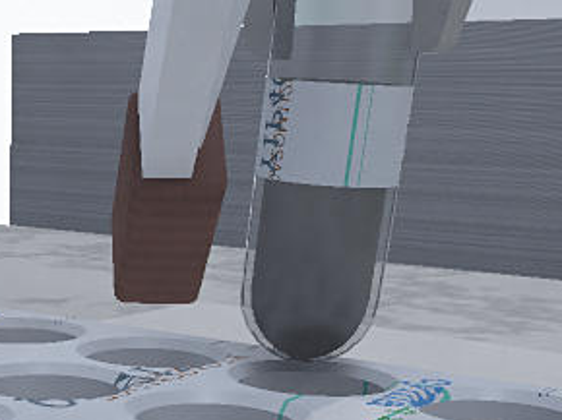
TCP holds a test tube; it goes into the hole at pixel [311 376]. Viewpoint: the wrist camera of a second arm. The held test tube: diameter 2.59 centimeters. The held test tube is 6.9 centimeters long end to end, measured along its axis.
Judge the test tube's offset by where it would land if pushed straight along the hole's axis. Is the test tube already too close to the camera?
No
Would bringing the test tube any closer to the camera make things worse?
No
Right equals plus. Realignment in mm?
2 mm
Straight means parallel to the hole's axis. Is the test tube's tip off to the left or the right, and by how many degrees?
The left, 3.1°
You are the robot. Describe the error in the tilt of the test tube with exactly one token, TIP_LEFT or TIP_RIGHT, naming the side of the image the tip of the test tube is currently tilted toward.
TIP_LEFT
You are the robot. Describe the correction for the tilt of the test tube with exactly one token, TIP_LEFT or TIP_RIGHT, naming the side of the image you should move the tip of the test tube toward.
TIP_RIGHT
